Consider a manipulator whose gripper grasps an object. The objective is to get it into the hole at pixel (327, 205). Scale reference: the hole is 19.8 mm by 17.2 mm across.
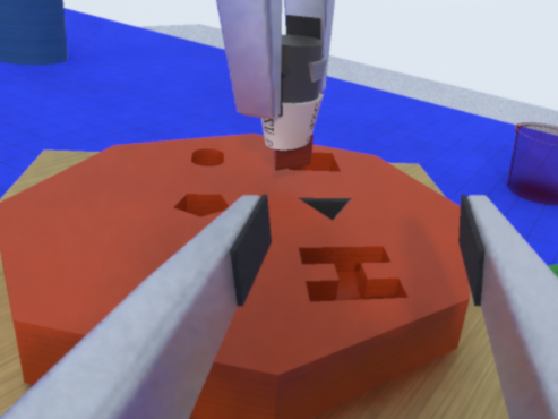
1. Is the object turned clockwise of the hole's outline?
Yes.

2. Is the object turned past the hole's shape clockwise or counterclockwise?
clockwise

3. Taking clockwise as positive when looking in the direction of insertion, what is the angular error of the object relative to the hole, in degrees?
32°

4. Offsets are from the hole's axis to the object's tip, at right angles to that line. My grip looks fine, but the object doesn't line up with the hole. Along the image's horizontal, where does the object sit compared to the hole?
To the left of it.

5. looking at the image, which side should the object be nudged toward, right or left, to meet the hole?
right

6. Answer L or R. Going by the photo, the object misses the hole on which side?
L

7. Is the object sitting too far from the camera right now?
Yes

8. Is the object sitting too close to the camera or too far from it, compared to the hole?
Too far
